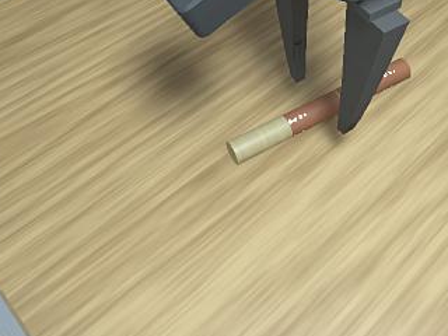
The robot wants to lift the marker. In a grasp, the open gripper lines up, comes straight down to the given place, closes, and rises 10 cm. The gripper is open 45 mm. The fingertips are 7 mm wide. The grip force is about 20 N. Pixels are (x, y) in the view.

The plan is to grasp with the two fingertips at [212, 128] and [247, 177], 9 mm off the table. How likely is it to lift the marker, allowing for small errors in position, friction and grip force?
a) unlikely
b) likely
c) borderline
c
